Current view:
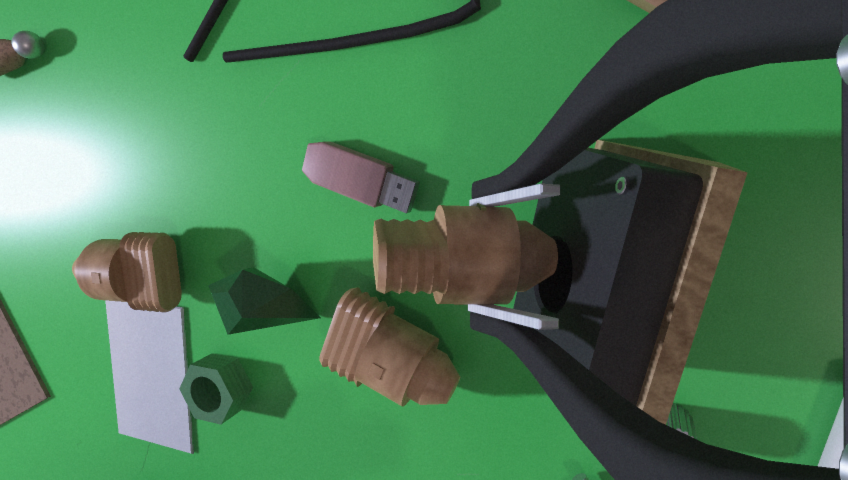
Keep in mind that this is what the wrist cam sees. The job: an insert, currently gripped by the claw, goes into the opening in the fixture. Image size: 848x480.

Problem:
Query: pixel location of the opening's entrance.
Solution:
(551, 275)
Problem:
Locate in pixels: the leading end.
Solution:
(550, 256)
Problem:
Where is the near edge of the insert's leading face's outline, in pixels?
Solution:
(557, 257)
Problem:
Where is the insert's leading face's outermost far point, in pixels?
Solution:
(544, 256)
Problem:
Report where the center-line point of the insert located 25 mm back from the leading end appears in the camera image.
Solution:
(465, 254)
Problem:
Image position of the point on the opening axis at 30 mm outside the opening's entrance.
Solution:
(452, 265)
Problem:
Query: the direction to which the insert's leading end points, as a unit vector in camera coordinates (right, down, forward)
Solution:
[0.99, 0.02, 0.15]
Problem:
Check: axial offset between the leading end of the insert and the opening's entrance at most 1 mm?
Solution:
yes
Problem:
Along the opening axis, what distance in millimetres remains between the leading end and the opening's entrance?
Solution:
0.8 mm
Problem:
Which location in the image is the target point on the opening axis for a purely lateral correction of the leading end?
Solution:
(549, 275)
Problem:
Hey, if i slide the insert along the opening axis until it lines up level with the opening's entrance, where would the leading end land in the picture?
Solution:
(553, 256)
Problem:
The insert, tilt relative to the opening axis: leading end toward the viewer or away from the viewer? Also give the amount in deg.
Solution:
toward, 6 degrees
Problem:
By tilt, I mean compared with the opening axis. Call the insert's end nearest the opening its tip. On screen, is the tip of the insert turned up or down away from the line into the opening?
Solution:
up
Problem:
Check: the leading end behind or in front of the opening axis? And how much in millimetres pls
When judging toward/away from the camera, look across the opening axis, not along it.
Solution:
0.0 mm
